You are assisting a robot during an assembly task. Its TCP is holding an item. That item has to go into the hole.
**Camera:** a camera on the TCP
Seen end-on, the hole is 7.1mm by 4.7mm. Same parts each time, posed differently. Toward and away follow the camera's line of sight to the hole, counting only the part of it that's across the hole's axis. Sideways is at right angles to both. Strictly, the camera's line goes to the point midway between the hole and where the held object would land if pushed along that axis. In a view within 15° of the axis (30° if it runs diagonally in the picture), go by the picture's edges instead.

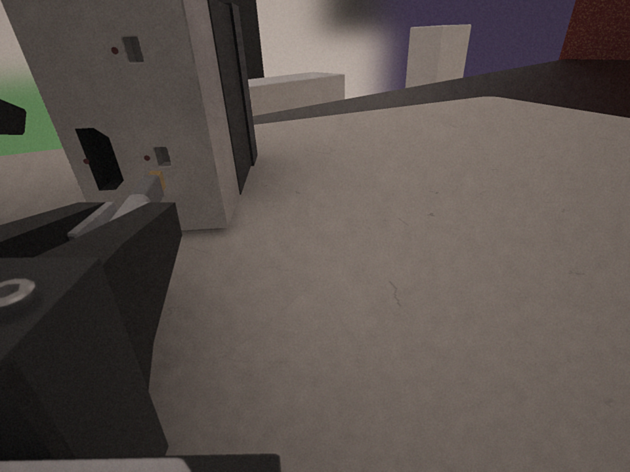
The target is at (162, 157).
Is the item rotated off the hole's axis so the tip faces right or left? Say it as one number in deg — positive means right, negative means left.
-2
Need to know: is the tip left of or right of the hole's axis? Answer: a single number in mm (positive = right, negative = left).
1
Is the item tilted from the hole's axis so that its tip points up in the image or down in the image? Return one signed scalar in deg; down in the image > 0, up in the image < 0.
-6

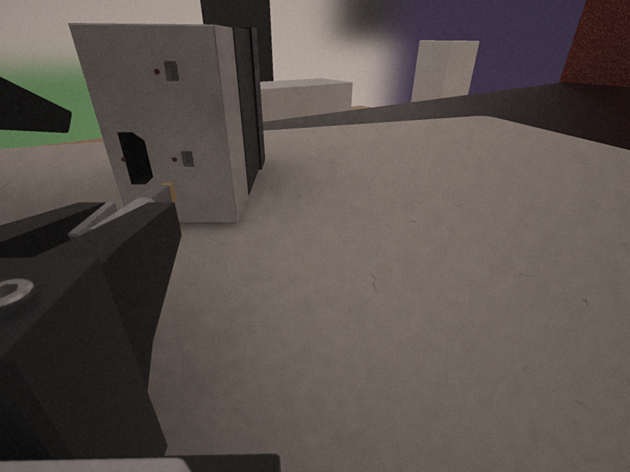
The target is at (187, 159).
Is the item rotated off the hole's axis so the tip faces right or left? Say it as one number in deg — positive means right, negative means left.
2
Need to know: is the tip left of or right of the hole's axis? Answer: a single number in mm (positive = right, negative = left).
4
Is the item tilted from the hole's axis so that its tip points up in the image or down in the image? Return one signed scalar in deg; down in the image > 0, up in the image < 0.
5

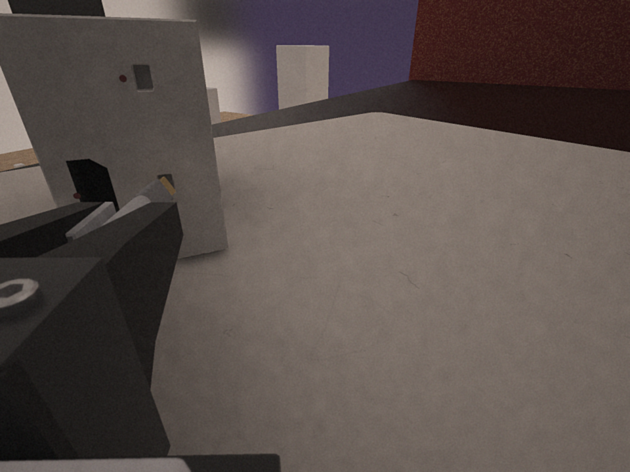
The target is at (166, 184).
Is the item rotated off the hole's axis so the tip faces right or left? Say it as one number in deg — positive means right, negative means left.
22
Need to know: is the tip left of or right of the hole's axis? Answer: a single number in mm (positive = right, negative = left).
0
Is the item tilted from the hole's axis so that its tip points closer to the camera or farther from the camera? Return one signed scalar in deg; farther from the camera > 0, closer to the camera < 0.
-3

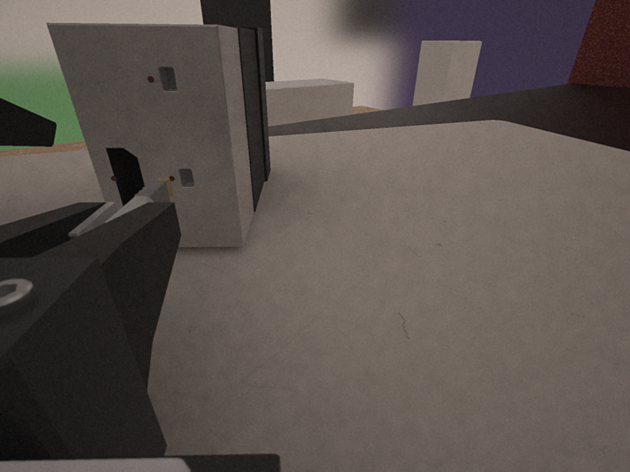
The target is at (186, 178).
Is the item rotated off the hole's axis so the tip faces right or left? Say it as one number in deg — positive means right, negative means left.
0
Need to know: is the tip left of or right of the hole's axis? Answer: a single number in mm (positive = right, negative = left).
-3
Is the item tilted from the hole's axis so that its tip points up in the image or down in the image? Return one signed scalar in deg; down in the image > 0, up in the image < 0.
0

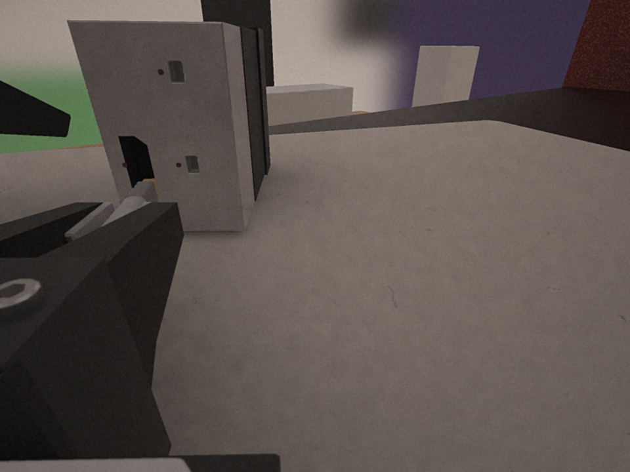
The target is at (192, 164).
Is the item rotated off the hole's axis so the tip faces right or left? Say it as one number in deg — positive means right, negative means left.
-8
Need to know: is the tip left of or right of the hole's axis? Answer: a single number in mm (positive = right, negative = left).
-7
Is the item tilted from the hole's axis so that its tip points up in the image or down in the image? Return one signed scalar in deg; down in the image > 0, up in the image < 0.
0

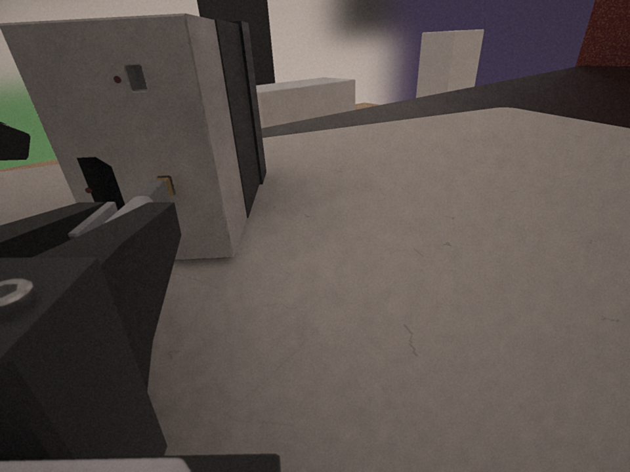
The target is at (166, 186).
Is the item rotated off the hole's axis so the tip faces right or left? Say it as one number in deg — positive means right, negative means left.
0
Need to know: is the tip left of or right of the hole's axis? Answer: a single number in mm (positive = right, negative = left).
0
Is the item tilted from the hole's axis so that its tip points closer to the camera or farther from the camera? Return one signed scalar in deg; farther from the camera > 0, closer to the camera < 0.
0

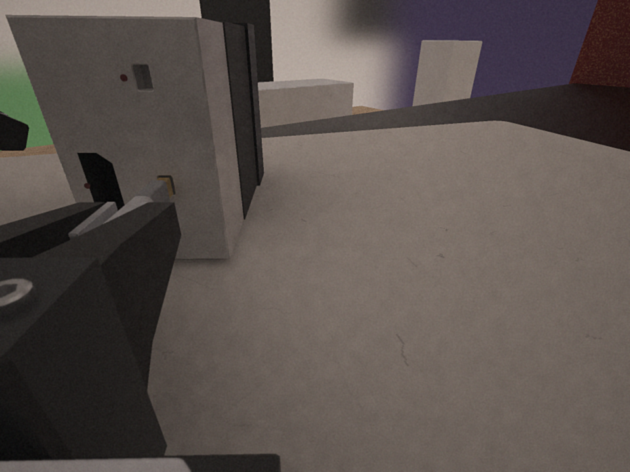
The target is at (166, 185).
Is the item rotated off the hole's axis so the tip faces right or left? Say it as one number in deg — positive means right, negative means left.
0
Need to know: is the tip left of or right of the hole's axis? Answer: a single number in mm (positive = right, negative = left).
0
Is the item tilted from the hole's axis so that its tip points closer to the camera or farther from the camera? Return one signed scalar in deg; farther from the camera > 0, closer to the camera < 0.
0

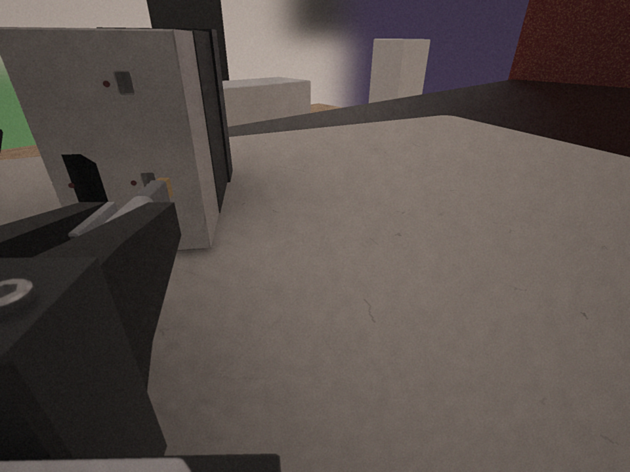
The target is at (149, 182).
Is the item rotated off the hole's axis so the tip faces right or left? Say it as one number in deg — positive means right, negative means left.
7
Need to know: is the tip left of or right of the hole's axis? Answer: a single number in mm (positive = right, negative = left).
9
